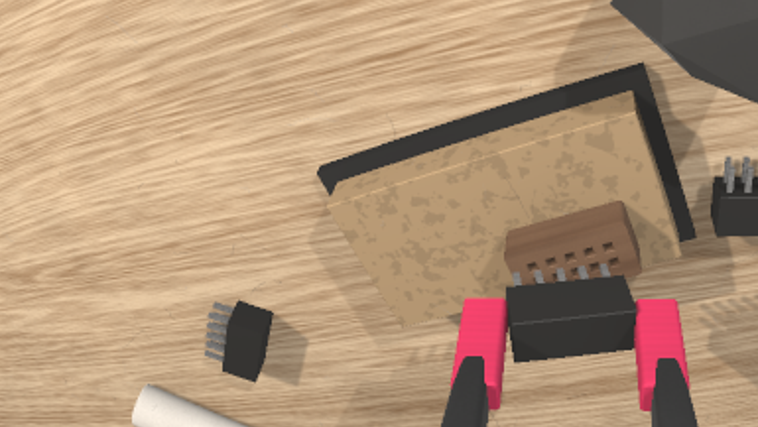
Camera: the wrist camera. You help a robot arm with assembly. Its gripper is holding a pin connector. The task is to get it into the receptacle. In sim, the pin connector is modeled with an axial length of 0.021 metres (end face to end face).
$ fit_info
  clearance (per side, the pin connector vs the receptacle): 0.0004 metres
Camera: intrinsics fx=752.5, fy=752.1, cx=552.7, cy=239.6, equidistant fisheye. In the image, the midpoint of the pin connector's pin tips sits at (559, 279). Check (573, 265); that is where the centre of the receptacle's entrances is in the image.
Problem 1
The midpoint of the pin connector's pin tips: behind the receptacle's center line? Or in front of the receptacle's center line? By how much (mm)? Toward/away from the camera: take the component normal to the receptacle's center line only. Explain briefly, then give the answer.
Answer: Leading end at (559, 279), receptacle at (573, 265)
Gap along the axis ≈ 15.8 mm
Pushed straight in, it lands at (560, 239)
Its miss has a component of 25.9 px toward the viewer
Scale that way ≈ 3.12 px/mm
Offset = 25.9 / 3.12 = 8.3 mm
Answer: in front, 8.3 mm
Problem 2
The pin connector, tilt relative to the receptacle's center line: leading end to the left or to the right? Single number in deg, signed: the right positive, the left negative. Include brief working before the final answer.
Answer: Leading end at (559, 279)
20 mm back along its center line: (574, 335)
If it were straight, that would be at (558, 340)
The difference has a component of 16.1 px to the right
At about 4.71 px/mm, that's 16.1 / 4.71 = 3.4 mm
Its tail end leans asin(3.4 / 20) = 10° that way, so its leading end points to the left
Answer: -10
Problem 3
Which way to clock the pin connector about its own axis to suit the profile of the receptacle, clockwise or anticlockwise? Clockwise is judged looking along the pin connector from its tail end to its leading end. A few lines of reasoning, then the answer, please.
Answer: Across its leading end, its midline runs from (513, 284) to (605, 275)
Matched to the receptacle, that would run from (516, 296) to (603, 263)
So it's rolled about 19° clockwise
Answer: anticlockwise
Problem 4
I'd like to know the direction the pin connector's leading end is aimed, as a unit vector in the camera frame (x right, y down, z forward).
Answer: [-0.15, -0.55, 0.83]
